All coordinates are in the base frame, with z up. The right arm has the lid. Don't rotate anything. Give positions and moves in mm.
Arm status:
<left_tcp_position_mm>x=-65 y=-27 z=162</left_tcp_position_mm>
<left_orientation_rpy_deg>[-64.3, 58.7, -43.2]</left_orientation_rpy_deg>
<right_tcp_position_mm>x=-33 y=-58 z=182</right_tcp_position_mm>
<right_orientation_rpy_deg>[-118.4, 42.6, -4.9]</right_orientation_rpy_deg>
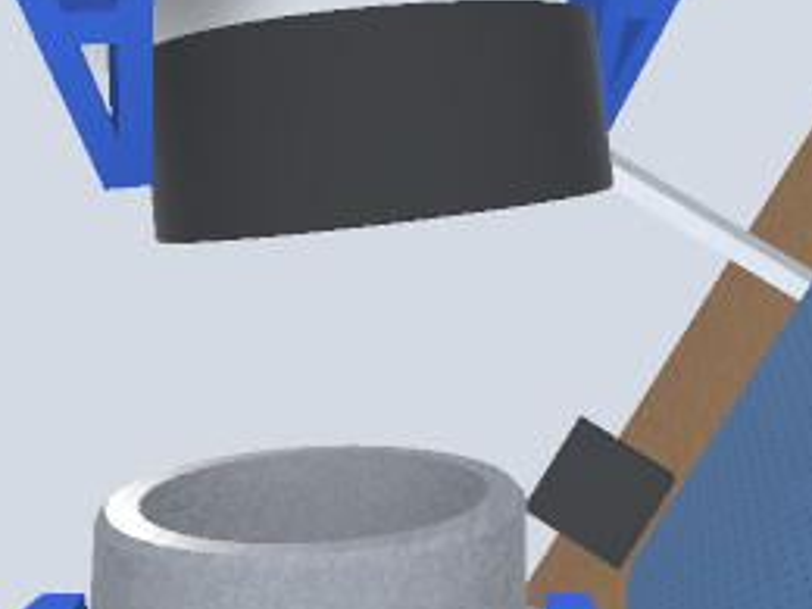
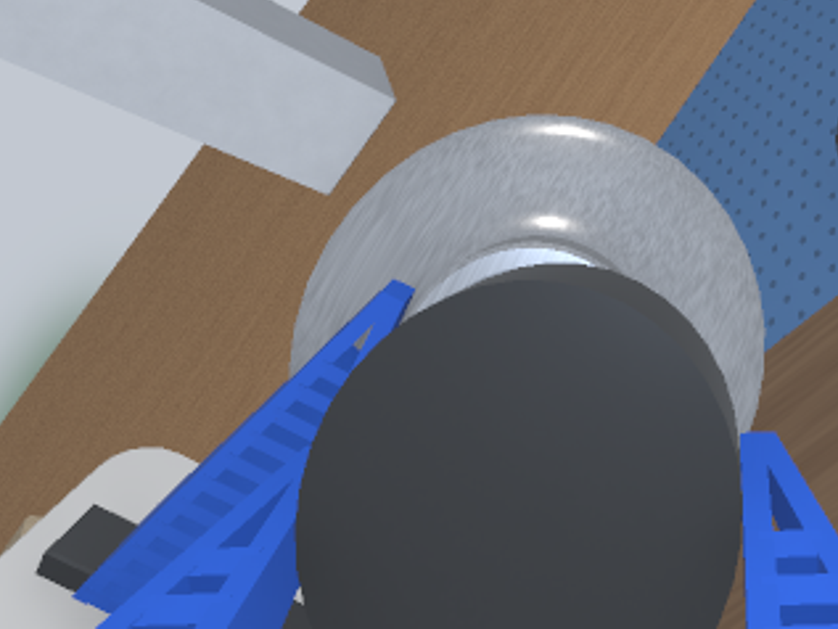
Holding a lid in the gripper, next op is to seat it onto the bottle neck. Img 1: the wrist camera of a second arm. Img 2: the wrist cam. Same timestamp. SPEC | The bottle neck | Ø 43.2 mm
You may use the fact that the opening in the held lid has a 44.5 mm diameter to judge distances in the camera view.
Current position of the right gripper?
x=-33 y=-58 z=182
